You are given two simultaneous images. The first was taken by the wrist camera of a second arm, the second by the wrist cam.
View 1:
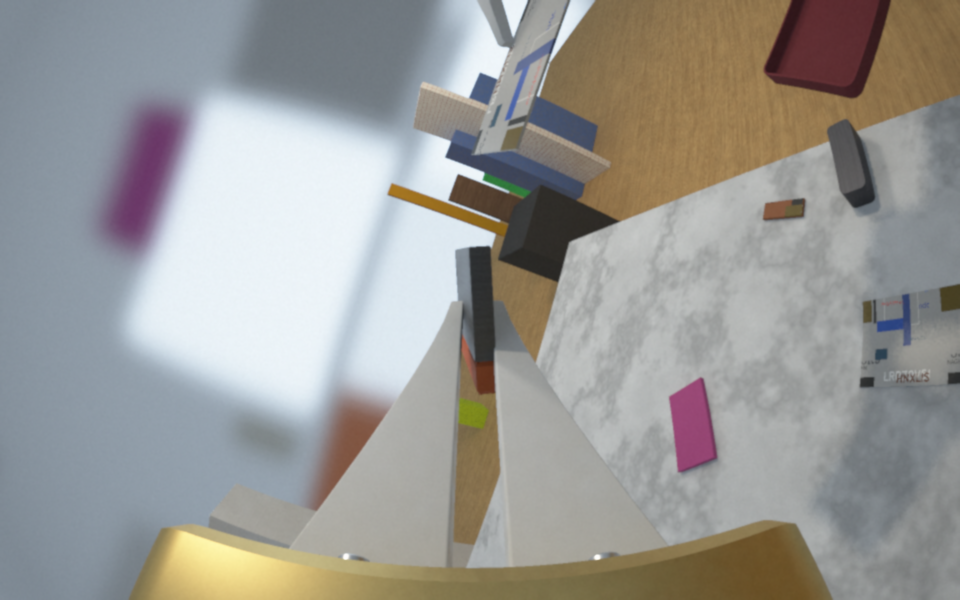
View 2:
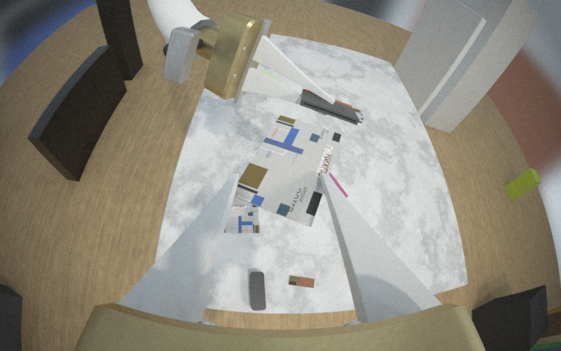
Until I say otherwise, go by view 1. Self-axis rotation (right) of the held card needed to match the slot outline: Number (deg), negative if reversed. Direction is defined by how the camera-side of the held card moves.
-8
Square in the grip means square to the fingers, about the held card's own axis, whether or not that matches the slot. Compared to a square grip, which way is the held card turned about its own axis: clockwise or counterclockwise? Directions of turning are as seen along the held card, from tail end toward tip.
clockwise
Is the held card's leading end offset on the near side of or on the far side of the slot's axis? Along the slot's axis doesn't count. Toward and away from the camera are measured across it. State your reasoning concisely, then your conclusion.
View 1: tip at [489, 152], slot at [469, 247]
View 2: tip at [310, 124], slot at [330, 112]
Let g be the gap along the axis, d the offset away from view 1's camera, and s the offset to the right in view 1
s ≈ 9.2 mm
In view 1 it looks 31.8 mm out along the axis: 1.0 g - 0.01 d = 31.8
In view 2 it looks -18.9 mm across the axis (right is positive): 0.72 d - 0.69 s = -18.9
Solving: g = 31.6 mm, d = -17.4 mm
So: near side
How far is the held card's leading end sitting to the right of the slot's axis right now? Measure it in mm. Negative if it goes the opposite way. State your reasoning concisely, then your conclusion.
Tip at [489, 152], slot at [469, 247]
Gap along the axis ≈ 31.6 mm
Pushed straight in, it lands at [495, 245]
Its miss has a component of 26.1 px right
Scale that way ≈ 2.84 px/mm
Offset = 26.1 / 2.84 = 9.2 mm
So: 9.2
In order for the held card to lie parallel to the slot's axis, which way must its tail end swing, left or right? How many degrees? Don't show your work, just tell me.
left, 21 deg
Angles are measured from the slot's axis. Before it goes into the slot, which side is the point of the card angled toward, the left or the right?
It's angled toward the left.
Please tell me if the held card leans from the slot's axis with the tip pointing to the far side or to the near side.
far side
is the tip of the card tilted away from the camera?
yes
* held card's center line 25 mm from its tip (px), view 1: [513, 86]
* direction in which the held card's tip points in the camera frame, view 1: [-0.32, 0.92, 0.25]
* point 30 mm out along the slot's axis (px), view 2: [333, 123]
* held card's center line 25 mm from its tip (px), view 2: [301, 144]
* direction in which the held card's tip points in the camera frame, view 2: [0.37, -0.74, 0.56]
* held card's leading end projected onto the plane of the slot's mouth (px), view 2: [310, 112]
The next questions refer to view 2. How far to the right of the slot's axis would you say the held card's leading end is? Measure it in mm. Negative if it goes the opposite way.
-19.4
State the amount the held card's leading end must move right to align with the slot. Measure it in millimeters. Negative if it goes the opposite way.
19.4
